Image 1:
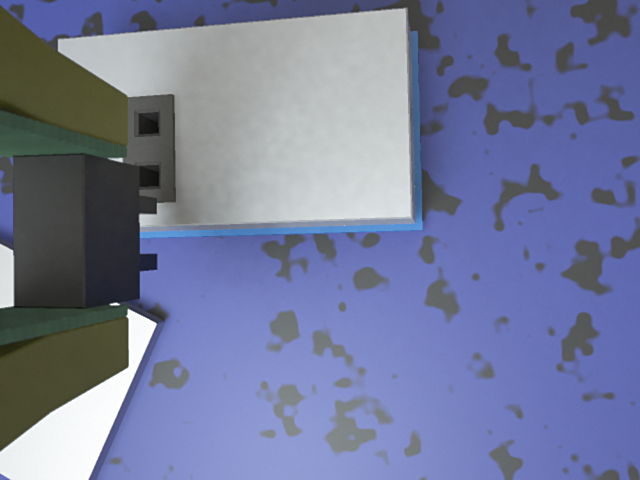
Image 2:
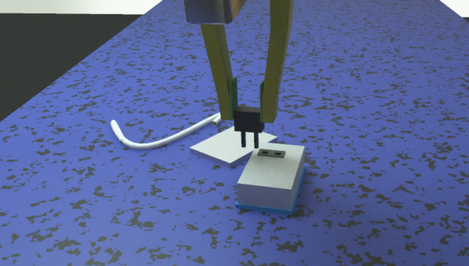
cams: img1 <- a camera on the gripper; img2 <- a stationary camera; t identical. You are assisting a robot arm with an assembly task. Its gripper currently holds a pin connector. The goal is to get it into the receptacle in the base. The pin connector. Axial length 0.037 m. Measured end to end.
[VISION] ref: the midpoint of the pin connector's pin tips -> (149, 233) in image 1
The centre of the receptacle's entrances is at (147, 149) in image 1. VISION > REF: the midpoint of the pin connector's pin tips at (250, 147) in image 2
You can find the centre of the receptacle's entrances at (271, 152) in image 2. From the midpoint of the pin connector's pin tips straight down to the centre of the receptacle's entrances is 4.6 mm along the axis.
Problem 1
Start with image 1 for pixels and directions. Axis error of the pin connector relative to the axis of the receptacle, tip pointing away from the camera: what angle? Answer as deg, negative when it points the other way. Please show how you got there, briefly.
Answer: If it were straight, the pin connector would be seen about 25° from end-on
It's seen about 26° from end-on
Its tail end leans 26 - 25 = 1° away from the camera, so its tip points toward the camera
Answer: -1

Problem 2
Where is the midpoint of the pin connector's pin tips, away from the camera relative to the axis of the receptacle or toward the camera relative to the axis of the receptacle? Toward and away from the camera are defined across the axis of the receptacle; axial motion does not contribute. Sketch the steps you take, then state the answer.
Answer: Image 1: tip at (149, 233), receptacle at (147, 149)
Image 2: tip at (250, 147), receptacle at (271, 152)
Let g be the gap along the axis, d the offset away from image 1's camera, and s the offset downward in image 1
s ≈ 18.2 mm
In image 1 it looks -6.6 mm out along the axis: 0.45 g + 0.89 d - 0.12 s = -6.6
In image 2 it looks 4.7 mm out along the axis: 0.9 g + 0.4 d + 0.19 s = 4.7
Solving: g = 4.6 mm, d = -7.3 mm
Answer: toward

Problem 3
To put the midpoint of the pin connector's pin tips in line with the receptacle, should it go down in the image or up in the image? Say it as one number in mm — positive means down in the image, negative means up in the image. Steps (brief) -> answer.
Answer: Tip at (149, 233), receptacle at (147, 149)
Gap along the axis ≈ 4.6 mm
Pushed straight in, it lands at (158, 234)
Its miss has a component of 80.7 px down in the image
Scale that way ≈ 4.45 px/mm
Offset = 80.7 / 4.45 = 18.1 mm
Answer: -18.1

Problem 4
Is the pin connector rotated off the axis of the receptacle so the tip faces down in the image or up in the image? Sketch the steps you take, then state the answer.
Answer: Tip at (149, 233)
30 mm back along its center line: (71, 231)
If it were straight, that would be at (74, 226)
The difference has a component of 5.6 px down in the image
At about 5.8 px/mm, that's 5.6 / 5.8 = 1.0 mm
Its tail end leans asin(1.0 / 30) = 2° that way, so its tip points up in the image
Answer: up

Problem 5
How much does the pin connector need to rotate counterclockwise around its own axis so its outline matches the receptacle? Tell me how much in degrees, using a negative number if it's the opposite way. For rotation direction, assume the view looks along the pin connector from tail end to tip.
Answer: 1
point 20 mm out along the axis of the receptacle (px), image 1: (103, 131)
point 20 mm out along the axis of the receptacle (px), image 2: (271, 132)
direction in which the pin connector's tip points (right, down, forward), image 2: [0.04, 0.92, 0.39]
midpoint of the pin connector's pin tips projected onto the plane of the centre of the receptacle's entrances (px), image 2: (250, 151)
